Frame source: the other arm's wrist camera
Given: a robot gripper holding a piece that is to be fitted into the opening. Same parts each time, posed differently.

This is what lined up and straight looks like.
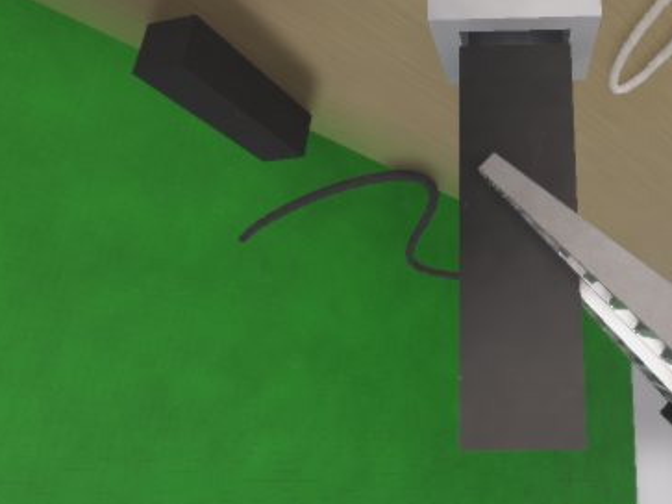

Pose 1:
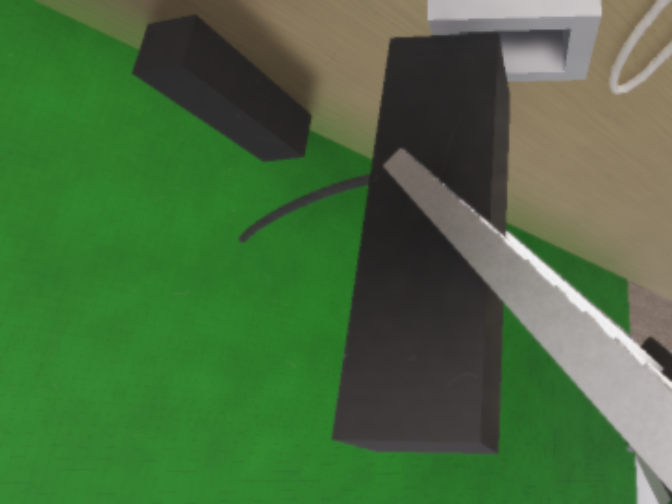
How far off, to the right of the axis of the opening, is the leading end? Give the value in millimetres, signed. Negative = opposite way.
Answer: -13.2
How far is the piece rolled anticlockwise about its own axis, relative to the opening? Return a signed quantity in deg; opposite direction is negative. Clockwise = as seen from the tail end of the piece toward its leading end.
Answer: +5
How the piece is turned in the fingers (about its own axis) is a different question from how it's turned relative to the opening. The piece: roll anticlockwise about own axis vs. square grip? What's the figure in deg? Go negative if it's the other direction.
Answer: +6

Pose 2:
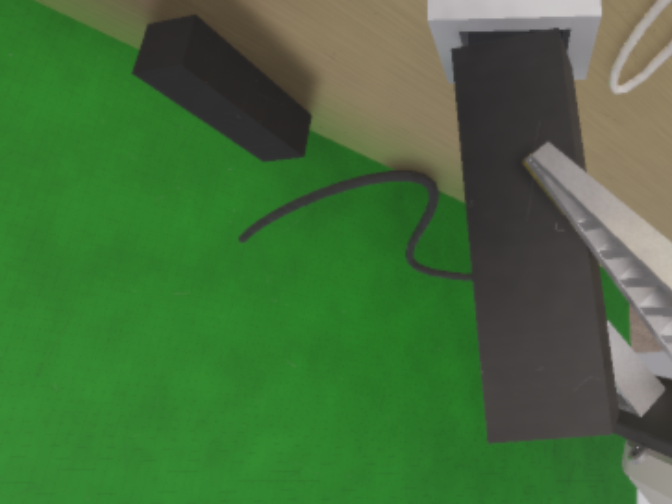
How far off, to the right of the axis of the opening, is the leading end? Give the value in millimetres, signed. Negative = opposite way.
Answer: -0.1
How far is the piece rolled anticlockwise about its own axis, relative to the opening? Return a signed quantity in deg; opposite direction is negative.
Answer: +11
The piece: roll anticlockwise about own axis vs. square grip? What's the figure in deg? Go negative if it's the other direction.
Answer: +31

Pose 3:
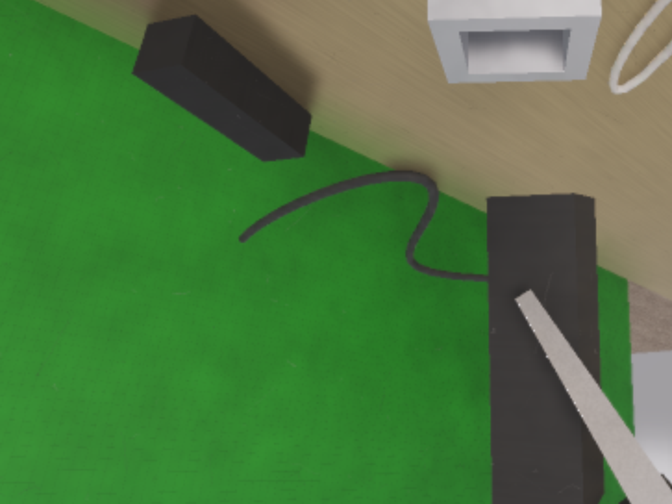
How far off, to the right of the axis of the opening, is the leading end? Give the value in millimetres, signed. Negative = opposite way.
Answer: +5.5
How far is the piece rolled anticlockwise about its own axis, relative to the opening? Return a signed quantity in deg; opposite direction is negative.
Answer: +19
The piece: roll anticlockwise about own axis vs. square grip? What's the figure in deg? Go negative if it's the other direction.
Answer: +19

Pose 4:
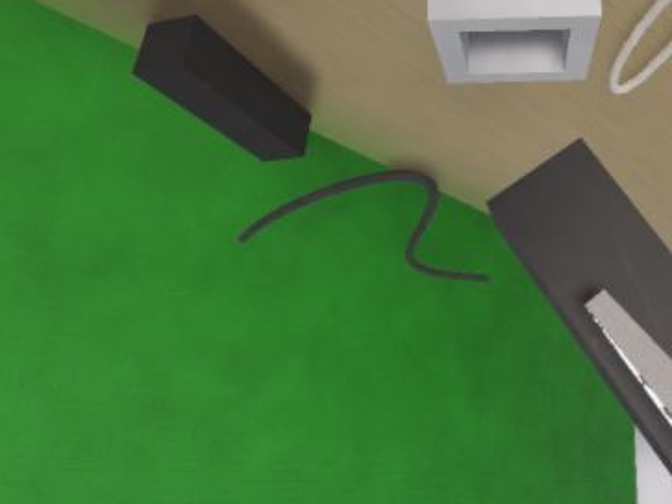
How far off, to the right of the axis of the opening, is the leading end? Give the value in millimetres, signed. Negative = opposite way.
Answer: +3.3
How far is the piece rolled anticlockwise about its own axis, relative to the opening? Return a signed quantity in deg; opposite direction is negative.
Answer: 0
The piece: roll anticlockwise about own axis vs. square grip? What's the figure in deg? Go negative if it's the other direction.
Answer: -1

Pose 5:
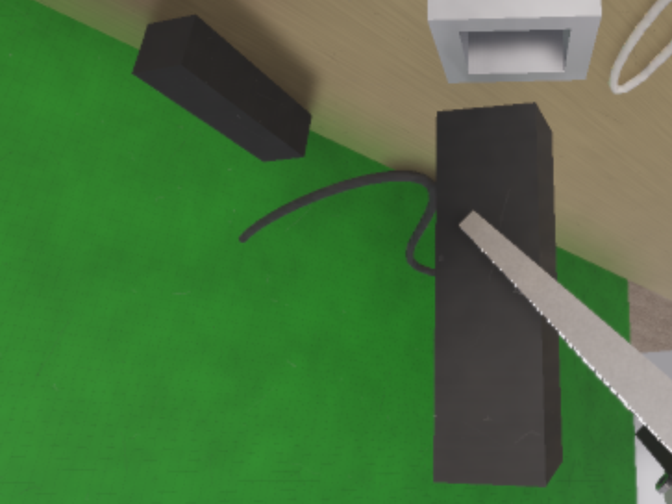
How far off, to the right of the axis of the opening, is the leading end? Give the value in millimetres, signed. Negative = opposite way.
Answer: -4.3
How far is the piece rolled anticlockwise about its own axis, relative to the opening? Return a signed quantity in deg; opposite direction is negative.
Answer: +12
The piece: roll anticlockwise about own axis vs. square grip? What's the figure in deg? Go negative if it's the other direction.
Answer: +12

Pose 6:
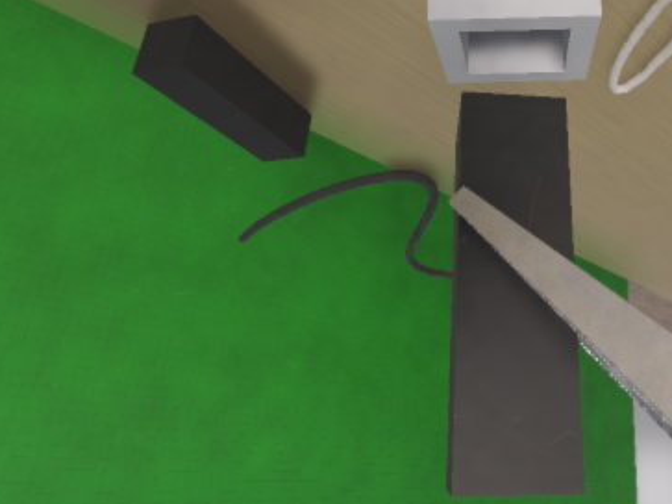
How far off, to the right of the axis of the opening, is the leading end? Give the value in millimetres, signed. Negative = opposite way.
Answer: -2.0
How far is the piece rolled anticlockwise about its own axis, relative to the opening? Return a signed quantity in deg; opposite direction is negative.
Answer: -9
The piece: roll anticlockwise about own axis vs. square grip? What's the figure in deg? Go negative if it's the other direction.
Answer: -20

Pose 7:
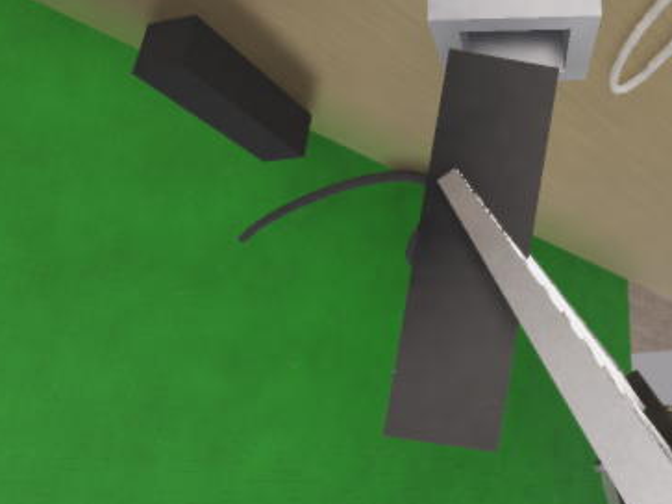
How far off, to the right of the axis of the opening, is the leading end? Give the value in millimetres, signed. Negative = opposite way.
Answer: -3.0
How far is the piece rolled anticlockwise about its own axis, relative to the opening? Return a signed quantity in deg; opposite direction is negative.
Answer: -5
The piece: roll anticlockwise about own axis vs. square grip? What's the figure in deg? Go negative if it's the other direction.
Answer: -5
